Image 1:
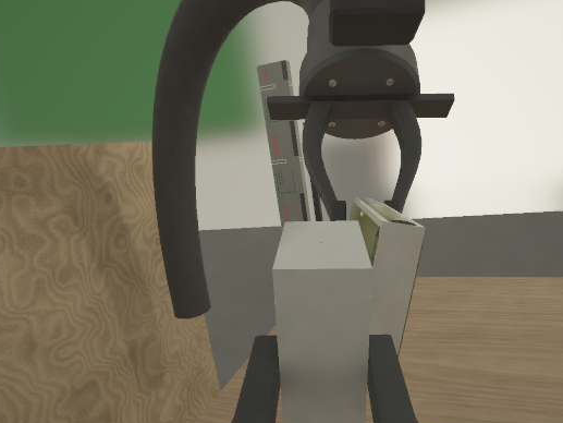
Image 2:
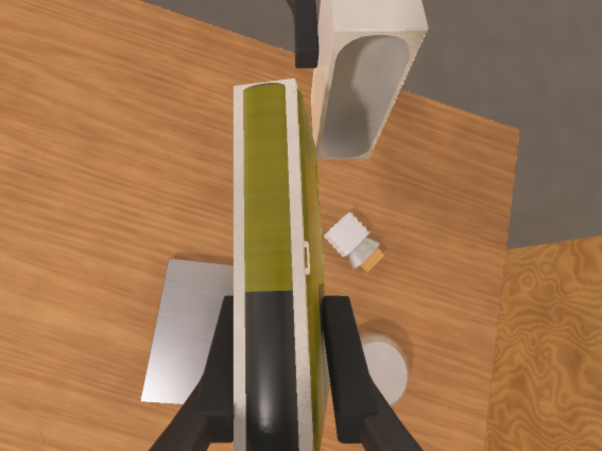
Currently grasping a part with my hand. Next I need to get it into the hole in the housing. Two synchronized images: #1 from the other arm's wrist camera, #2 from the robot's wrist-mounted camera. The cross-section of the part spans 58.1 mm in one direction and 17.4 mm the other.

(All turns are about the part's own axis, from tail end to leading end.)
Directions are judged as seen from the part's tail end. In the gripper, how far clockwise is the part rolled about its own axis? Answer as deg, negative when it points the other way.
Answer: -10
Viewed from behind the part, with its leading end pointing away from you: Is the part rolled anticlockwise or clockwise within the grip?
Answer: anticlockwise
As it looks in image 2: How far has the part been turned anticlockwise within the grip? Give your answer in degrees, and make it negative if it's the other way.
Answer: 10
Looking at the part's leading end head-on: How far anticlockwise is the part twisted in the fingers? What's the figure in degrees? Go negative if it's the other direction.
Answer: -10
